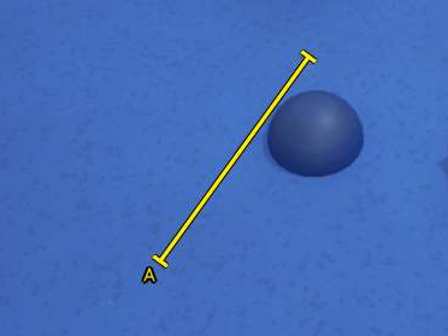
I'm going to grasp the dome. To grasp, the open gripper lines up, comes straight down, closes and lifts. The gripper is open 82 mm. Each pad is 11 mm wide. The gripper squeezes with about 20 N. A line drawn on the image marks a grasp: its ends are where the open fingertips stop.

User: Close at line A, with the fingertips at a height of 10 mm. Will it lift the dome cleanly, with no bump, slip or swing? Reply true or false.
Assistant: false
